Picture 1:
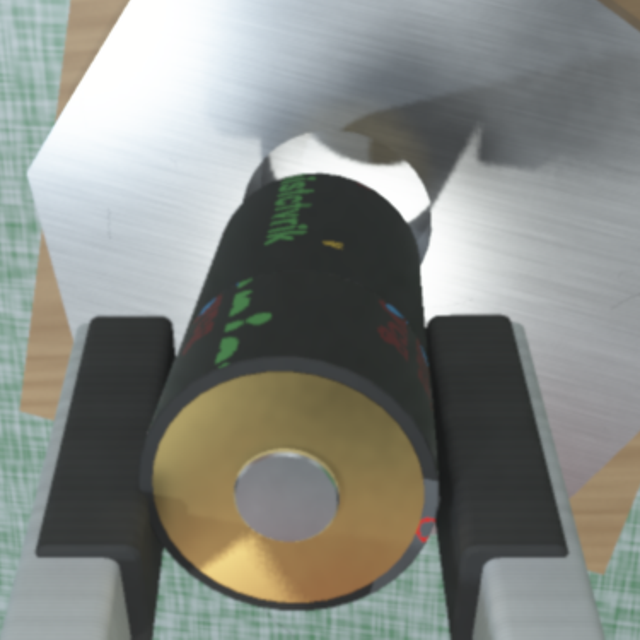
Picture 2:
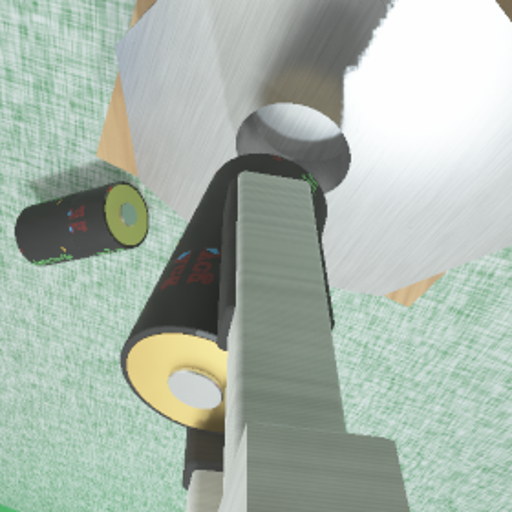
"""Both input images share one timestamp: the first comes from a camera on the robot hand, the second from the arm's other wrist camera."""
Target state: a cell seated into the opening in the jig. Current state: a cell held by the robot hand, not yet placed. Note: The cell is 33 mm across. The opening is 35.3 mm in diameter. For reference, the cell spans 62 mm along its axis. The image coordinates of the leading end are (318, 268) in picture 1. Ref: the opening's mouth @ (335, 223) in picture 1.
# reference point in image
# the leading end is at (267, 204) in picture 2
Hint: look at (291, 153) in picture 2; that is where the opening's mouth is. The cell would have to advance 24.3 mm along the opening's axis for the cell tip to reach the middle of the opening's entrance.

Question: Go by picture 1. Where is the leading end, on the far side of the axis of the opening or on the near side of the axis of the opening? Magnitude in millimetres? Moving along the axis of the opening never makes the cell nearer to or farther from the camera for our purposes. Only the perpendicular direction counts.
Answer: 2 mm to the near side
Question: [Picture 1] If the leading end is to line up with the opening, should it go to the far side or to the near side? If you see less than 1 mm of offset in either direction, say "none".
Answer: far side
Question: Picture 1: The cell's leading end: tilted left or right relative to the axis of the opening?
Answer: left
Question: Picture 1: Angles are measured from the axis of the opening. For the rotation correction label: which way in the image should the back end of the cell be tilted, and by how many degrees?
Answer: Left, 5°
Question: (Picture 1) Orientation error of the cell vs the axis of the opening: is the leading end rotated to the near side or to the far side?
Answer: far side
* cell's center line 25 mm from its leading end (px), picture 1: (308, 340)
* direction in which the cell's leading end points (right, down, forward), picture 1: [0.09, -0.37, 0.93]
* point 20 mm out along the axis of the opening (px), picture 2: (276, 196)
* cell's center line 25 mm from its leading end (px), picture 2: (243, 264)
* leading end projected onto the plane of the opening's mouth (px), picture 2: (287, 151)
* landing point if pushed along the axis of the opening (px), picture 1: (337, 215)
